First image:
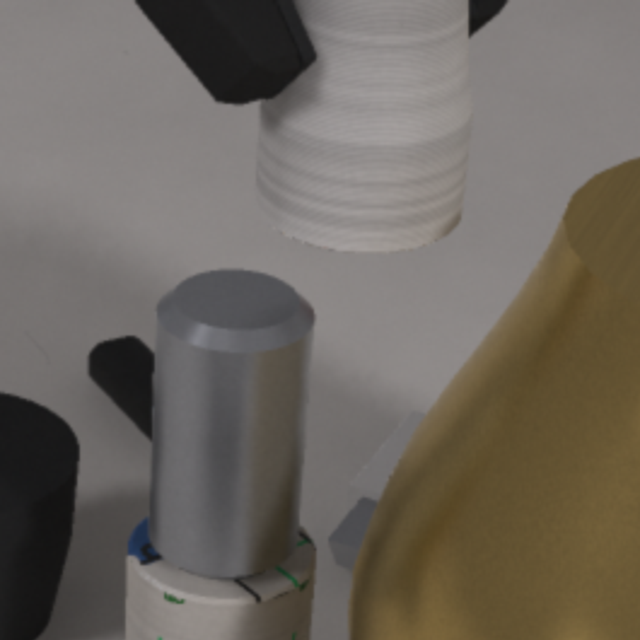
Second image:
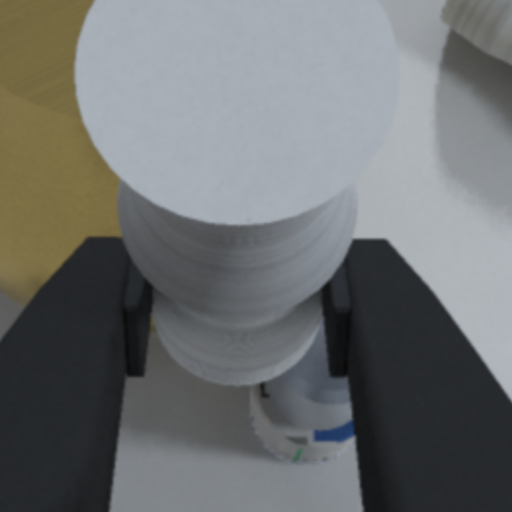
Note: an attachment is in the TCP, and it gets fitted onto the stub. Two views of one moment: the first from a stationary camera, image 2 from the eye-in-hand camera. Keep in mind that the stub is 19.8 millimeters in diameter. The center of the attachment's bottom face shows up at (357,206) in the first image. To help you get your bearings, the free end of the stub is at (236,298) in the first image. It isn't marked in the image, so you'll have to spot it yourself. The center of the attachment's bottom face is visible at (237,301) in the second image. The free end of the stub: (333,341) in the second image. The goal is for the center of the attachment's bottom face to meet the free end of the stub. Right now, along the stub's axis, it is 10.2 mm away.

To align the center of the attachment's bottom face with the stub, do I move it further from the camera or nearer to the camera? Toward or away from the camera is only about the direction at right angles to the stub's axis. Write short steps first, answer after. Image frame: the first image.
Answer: The first image: leading end at (357,206), stub at (236,298)
The second image: leading end at (237,301), stub at (333,341)
Let g be the gap along the axis, d the offset away from the first image's camera, and s the offset to the right in the first image
s ≈ 14.2 mm
In the first image it looks 12.1 mm out along the axis: 0.88 g + 0.47 d - 0.01 s = 12.1
In the second image it looks 0.0 mm out along the axis: 0.21 g - 0.93 d + 0.31 s = 0.0
Solving: g = 10.2 mm, d = 7.0 mm
=> nearer
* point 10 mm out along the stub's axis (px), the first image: (240,226)
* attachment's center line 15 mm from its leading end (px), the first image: (367,93)
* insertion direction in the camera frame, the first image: [-0.03, 0.82, 0.57]
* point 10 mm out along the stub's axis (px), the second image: (339,328)
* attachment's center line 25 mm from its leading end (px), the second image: (237,257)
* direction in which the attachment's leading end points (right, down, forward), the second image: [-0.05, 0.23, 0.97]
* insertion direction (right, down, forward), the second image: [-0.05, 0.23, 0.97]
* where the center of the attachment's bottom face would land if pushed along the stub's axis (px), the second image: (237,316)
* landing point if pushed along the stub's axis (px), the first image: (351,280)
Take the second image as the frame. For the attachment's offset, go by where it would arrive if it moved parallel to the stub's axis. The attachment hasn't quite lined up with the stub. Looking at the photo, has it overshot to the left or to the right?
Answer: It has overshot to the left.
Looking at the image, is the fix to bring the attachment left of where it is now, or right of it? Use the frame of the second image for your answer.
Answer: The fix is to bring it right.
